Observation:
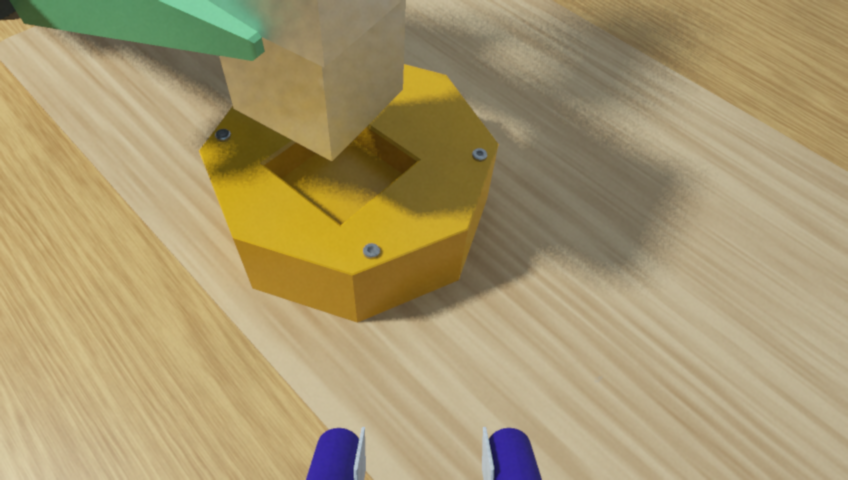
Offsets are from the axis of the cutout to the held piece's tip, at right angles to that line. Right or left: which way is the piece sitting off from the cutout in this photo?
left
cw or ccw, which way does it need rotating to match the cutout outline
cw
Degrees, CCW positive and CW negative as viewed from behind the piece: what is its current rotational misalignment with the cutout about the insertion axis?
9°
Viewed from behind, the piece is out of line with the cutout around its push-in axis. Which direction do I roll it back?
Clockwise
